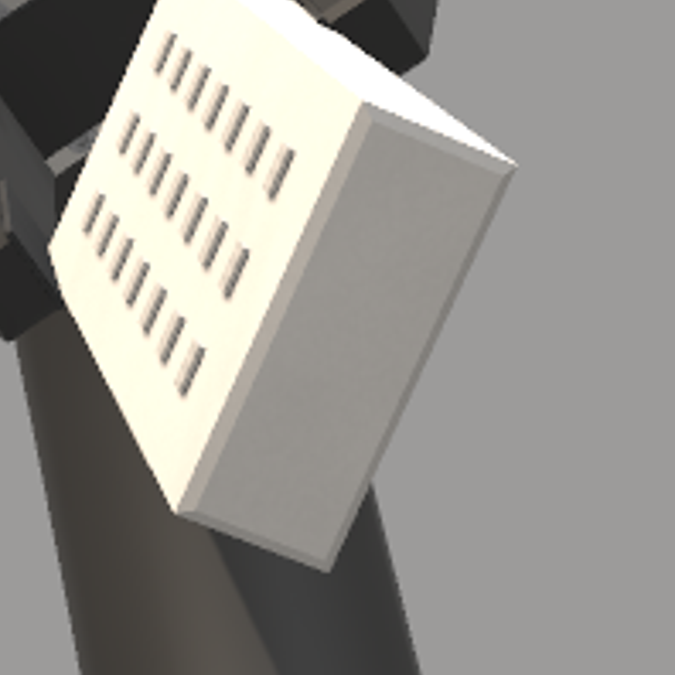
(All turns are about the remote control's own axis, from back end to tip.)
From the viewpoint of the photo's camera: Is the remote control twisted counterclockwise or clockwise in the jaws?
counterclockwise

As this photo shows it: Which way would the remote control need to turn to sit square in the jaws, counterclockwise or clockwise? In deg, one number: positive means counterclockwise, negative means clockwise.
-32

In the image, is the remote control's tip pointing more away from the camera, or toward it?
toward

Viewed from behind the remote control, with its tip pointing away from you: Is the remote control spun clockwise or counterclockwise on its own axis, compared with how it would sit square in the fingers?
clockwise

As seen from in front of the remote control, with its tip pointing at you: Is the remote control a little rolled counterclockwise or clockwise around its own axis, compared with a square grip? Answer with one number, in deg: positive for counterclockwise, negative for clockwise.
+32
